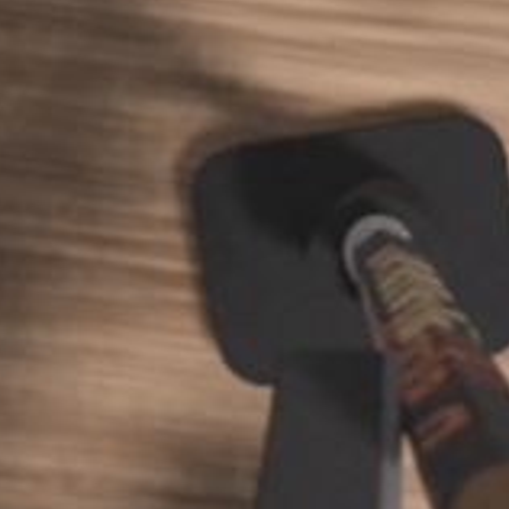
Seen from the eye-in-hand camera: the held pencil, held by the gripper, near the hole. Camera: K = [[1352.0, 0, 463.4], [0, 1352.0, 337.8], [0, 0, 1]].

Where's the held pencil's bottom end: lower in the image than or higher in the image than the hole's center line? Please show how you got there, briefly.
Leading end at [377, 248], hole at [375, 265]
Gap along the axis ≈ 2.0 mm
Pushed straight in, it lands at [378, 246]
Its miss has a component of 19.2 px toward the top of the picture
Scale that way ≈ 6.31 px/mm
Offset = 19.2 / 6.31 = 3.0 mm
Answer: Higher
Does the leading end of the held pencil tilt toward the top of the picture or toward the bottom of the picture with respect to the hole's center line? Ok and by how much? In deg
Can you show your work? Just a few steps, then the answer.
Leading end at [377, 248]
50 mm back along its center line: [407, 309]
If it were straight, that would be at [351, 307]
The difference has a component of 2.1 px toward the bottom of the picture
At about 8.23 px/mm, that's 2.1 / 8.23 = 0.3 mm
Its rear end leans asin(0.3 / 50) = 0° that way
Answer: 0°
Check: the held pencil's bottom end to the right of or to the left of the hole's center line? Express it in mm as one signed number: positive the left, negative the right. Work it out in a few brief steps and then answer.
Leading end at [377, 248], hole at [375, 265]
Gap along the axis ≈ 2.0 mm
Pushed straight in, it lands at [378, 246]
Its miss has a component of 2.9 px to the right
Scale that way ≈ 6.37 px/mm
Offset = 2.9 / 6.37 = 0.5 mm
Answer: -0.5
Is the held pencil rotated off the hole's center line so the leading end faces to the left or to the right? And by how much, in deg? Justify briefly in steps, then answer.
Leading end at [377, 248]
50 mm back along its center line: [407, 309]
If it were straight, that would be at [351, 307]
The difference has a component of 55.6 px to the right
At about 8.38 px/mm, that's 55.6 / 8.38 = 6.6 mm
Its rear end leans asin(6.6 / 50) = 8° that way, so its leading end points to the left
Answer: 8° left
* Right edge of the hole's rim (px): [415, 265]
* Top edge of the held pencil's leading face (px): [377, 221]
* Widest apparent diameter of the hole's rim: 80 px
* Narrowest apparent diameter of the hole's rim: 78 px
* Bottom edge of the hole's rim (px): [376, 304]
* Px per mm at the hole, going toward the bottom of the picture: 6.3
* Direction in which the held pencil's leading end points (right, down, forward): [-0.13, -0.21, 0.97]
